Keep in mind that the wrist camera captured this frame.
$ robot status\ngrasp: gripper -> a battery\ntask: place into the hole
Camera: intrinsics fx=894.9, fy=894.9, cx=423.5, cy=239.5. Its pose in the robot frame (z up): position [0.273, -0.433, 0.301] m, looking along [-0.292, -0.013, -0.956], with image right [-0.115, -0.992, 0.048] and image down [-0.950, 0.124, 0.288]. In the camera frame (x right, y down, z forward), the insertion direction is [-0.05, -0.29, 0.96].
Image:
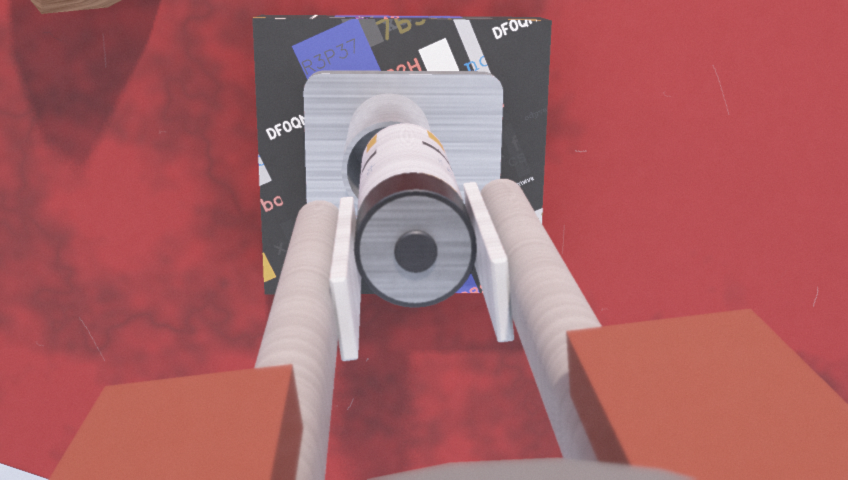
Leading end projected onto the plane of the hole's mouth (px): (404,162)

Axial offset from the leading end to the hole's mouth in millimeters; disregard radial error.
Can't tell exactly from nearly end-on: probably 0 to 24 mm. A look from the side would help.
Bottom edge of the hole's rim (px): (391,213)
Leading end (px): (404,165)

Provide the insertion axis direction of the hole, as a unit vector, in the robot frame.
[0.00, 0.00, -1.00]
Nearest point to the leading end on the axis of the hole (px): (391,174)

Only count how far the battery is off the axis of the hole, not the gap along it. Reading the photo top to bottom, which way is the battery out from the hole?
Toward the top

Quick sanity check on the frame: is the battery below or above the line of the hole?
Above
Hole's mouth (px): (391,170)

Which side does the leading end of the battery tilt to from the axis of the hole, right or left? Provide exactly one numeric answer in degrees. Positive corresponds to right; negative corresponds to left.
0

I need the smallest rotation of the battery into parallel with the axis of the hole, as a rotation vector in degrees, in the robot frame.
[0, 0, 0]
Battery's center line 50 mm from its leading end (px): (411,219)
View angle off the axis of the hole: 12°

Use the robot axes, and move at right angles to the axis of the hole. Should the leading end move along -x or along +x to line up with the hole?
-x
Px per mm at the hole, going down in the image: 3.9
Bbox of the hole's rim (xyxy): [347, 126, 435, 213]

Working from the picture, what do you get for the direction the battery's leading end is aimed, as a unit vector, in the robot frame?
[0.00, 0.00, -1.00]
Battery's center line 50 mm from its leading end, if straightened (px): (411,220)
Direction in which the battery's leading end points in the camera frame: [-0.05, -0.28, 0.96]
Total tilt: 0°
